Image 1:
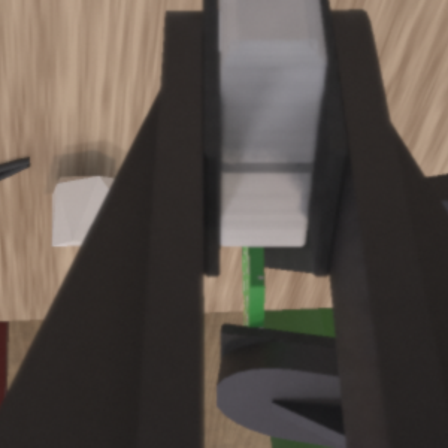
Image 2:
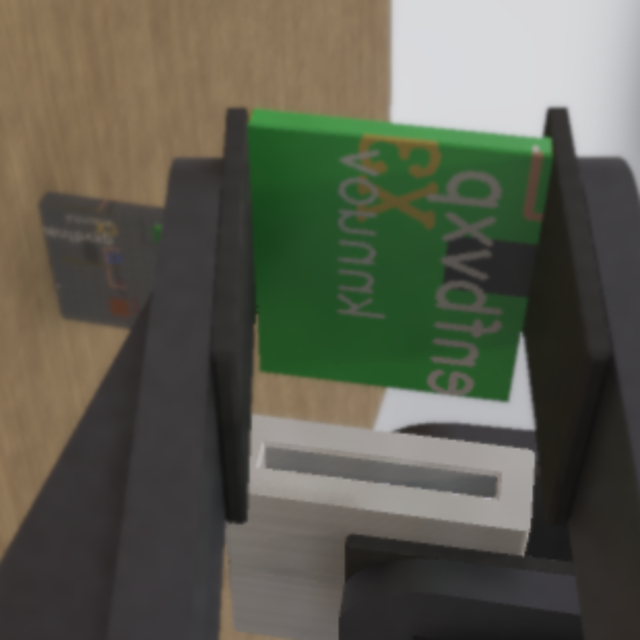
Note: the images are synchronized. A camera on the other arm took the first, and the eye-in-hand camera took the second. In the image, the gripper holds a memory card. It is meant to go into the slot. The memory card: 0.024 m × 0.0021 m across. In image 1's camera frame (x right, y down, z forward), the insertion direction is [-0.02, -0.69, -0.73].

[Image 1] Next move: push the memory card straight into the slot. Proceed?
Yes. It's lined up and straight, so slide it straight in.

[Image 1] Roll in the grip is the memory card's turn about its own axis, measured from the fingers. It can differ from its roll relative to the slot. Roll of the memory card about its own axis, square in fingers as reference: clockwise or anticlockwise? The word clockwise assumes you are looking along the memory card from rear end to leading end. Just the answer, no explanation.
clockwise
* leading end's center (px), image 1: (254, 212)
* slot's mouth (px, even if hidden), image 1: (257, 142)
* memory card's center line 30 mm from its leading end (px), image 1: (250, 322)
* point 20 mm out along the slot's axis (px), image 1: (252, 232)
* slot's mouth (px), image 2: (378, 469)
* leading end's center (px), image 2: (384, 380)
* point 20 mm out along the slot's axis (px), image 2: (386, 347)
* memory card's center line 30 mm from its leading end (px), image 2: (398, 149)
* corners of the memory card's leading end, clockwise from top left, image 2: (263, 356), (510, 387), (508, 404), (259, 373)
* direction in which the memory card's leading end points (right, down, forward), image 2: [0.02, 0.65, 0.76]
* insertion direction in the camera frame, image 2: [0.01, 0.66, 0.75]
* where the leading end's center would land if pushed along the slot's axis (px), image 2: (378, 470)
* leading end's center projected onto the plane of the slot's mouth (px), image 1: (257, 142)

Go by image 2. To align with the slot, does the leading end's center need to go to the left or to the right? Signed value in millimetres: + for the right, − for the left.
0.0
